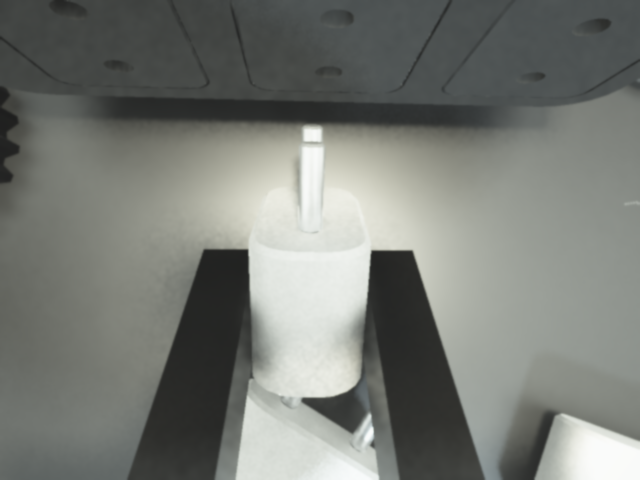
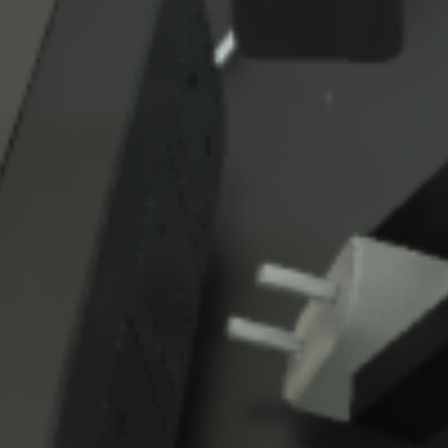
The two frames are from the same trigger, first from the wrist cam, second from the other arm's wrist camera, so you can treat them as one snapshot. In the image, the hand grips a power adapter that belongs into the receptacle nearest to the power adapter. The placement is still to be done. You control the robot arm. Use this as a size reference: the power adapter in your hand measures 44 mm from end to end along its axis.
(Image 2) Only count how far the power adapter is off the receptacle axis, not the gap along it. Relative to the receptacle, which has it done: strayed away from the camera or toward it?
away
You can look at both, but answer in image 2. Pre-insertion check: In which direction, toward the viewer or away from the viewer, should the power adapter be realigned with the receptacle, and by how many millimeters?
Toward the viewer, 3.1 mm
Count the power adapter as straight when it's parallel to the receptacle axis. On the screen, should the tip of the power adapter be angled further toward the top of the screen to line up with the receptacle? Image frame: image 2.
No
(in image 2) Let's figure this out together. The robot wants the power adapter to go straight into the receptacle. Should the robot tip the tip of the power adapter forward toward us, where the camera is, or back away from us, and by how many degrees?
Back away from us, 20.8 degrees.
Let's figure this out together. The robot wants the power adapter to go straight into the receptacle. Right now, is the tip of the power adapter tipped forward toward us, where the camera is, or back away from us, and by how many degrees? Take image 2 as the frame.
Forward toward us, 20.8 degrees.
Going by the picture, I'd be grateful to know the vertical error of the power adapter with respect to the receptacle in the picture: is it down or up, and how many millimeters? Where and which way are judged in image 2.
Down, 6.4 mm
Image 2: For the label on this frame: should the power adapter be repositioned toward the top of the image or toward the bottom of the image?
Top
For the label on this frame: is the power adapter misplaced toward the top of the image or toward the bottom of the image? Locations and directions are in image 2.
Bottom
